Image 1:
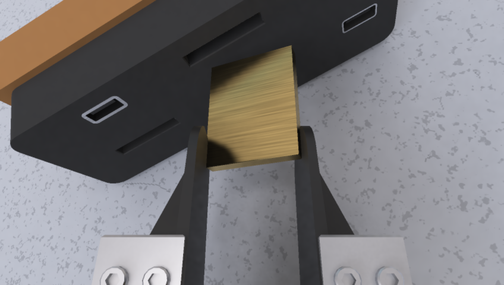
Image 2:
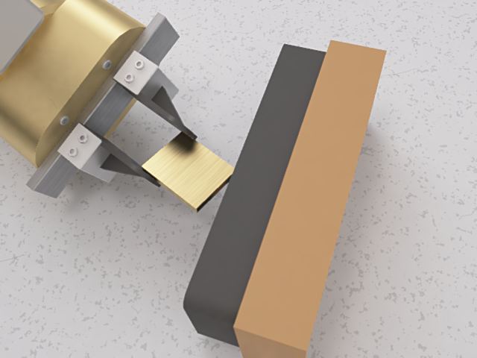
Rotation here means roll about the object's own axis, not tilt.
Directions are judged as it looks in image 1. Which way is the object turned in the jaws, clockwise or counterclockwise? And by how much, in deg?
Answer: 23° counterclockwise
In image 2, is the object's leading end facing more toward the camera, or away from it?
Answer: toward
